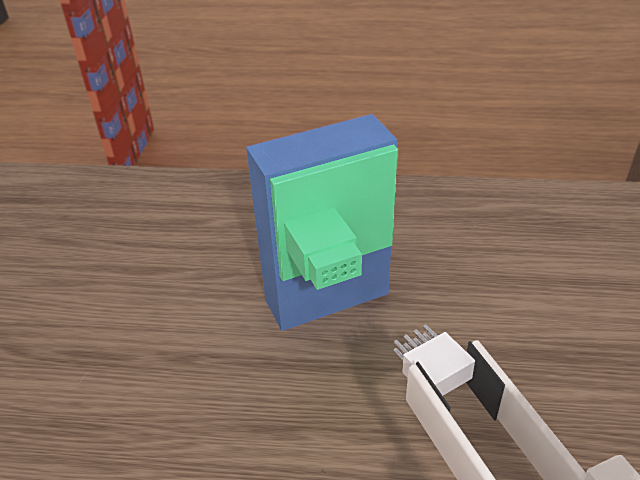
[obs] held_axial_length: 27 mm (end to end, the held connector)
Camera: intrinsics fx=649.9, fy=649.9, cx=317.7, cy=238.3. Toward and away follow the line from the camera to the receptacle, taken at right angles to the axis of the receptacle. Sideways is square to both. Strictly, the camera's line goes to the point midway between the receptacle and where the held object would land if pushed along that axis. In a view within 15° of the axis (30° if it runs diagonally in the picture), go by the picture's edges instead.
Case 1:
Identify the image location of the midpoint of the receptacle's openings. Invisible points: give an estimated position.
[339, 272]

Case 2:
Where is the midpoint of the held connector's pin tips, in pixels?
[410, 337]

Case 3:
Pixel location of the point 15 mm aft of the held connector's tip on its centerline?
[433, 361]

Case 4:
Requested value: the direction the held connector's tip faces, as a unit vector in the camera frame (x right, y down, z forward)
[-0.53, -0.53, 0.67]

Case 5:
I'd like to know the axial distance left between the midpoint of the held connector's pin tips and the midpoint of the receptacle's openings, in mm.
59.4

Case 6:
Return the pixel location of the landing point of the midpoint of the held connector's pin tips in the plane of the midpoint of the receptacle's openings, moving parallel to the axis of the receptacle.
[348, 251]

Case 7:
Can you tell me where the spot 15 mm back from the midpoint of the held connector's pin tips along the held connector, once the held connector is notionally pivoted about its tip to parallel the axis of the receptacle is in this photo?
[428, 364]

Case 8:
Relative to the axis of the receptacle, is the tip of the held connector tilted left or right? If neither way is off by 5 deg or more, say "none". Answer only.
left

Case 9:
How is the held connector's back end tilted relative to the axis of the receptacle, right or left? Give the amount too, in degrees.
8.1 deg right

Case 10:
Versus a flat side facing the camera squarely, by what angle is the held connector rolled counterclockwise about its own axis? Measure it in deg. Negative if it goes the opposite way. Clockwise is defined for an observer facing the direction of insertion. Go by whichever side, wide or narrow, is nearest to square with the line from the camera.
-30.0

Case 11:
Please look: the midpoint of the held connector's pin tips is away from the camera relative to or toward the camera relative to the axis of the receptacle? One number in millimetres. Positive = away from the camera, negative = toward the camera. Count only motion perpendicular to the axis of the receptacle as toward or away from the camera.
-8.8

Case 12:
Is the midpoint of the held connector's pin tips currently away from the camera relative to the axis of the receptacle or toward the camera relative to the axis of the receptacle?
toward

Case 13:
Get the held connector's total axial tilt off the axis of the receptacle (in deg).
8.4
